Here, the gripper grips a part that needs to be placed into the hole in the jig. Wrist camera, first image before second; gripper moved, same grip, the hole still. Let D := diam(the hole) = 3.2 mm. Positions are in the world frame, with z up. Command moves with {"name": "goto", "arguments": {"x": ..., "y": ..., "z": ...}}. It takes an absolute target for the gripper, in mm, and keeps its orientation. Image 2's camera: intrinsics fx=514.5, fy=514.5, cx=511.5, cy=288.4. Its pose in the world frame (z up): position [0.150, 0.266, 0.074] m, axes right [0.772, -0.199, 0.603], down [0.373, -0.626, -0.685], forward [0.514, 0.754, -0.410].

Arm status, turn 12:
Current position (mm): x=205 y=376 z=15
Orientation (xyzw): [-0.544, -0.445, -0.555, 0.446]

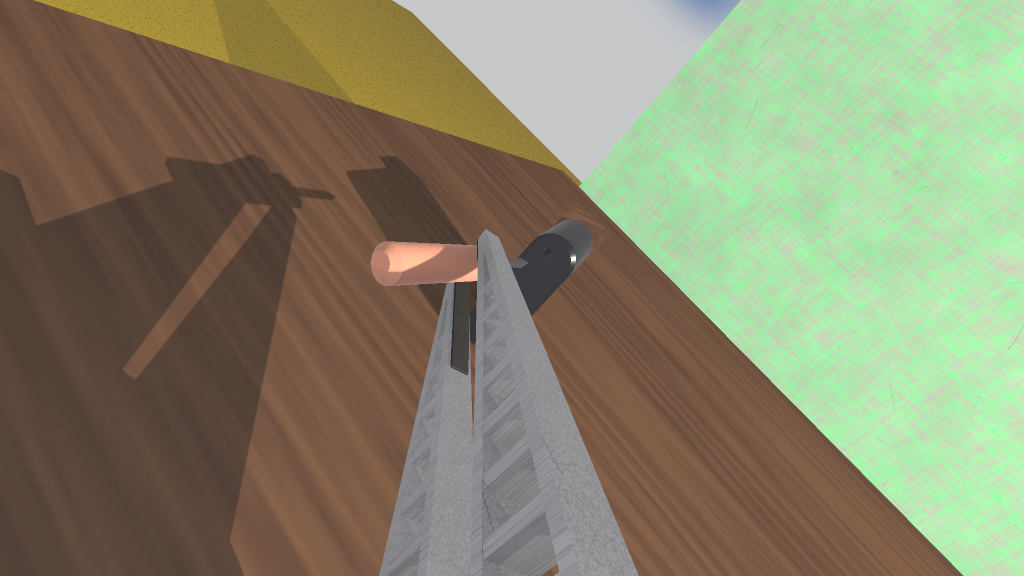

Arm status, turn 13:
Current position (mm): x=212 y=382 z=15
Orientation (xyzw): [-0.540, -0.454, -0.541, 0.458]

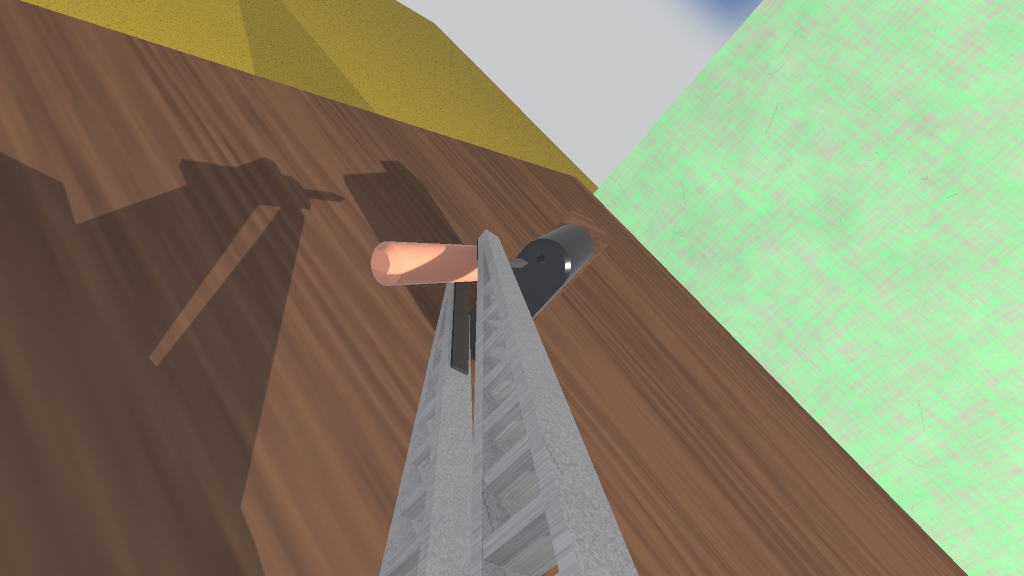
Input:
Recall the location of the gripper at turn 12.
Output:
x=205 y=376 z=15
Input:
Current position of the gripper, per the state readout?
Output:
x=212 y=382 z=15
